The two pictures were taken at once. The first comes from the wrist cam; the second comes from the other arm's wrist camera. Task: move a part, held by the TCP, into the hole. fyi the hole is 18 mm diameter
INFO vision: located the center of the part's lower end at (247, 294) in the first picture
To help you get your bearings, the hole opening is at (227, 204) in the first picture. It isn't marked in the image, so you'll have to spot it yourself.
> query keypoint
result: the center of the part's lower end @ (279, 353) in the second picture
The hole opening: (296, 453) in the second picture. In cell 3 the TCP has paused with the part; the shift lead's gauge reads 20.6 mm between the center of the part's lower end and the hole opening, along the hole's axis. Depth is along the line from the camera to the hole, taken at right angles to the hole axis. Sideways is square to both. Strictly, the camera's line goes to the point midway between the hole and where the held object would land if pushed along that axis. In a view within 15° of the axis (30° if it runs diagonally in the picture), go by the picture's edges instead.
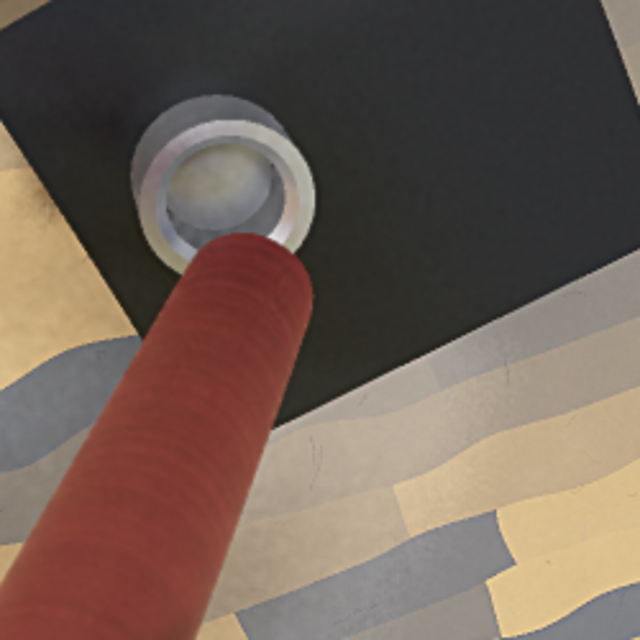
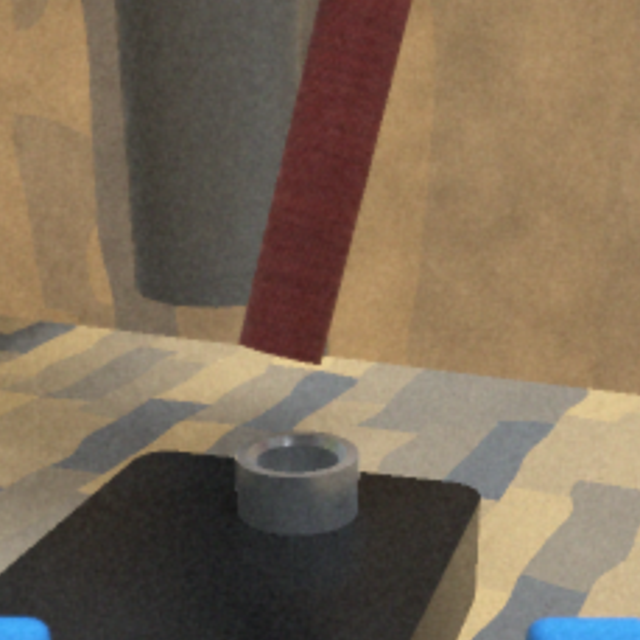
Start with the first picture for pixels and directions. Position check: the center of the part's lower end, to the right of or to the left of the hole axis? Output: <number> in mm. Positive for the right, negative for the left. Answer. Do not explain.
-2.4
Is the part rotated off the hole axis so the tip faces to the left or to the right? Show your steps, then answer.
Tip at (247, 294)
50 mm back along its center line: (158, 486)
If it were straight, that would be at (328, 501)
The difference has a component of 151.8 px to the left
At about 9.75 px/mm, that's 151.8 / 9.75 = 15.6 mm
Its back end leans asin(15.6 / 50) = 18° that way, so its tip points to the right
Final answer: Right
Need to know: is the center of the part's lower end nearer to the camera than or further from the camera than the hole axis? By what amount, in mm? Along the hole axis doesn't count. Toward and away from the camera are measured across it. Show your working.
The first picture: tip at (247, 294), hole at (227, 204)
The second picture: tip at (279, 353), hole at (296, 453)
Let g be the gap along the axis, d the offset away from the first picture's camera, and s the offset to the right in the first picture
s ≈ -2.4 mm
In the first picture it looks 12.2 mm out along the axis: 0.39 g + 0.92 d + 0.02 s = 12.2
In the second picture it looks 20.6 mm out along the axis: 0.93 g + 0.16 d - 0.34 s = 20.6
Solving: g = 20.5 mm, d = 4.6 mm
Final answer: 4.6 mm further
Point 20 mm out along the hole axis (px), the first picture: (251, 257)
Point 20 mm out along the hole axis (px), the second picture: (295, 362)
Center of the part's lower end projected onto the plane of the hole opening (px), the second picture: (281, 446)
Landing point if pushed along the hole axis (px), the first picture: (224, 236)
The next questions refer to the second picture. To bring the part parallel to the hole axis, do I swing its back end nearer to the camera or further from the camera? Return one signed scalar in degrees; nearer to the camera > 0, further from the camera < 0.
13
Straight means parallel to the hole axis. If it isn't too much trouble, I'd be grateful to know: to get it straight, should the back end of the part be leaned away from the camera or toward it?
Toward
